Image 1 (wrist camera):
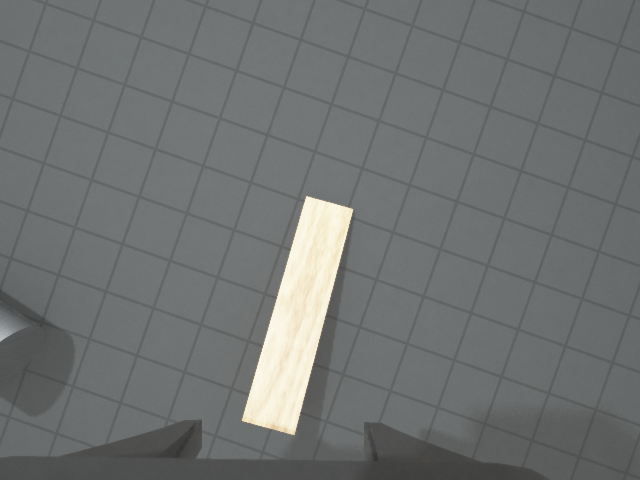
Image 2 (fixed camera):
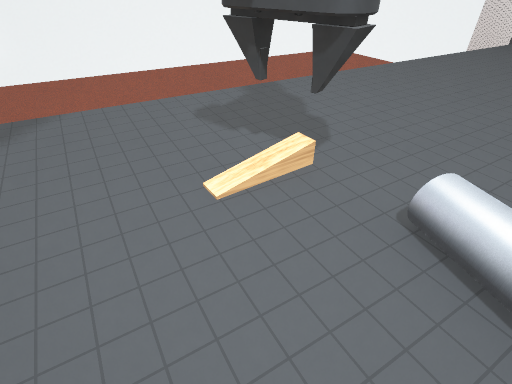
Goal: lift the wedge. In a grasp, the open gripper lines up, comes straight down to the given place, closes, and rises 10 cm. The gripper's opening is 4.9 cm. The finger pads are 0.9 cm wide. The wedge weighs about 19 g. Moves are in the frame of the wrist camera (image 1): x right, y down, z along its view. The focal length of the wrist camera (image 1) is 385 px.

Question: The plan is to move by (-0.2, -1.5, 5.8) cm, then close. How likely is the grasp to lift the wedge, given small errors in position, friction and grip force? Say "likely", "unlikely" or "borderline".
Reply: borderline

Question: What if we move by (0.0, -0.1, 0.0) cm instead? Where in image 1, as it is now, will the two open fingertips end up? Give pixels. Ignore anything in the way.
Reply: (202, 431) and (363, 433)
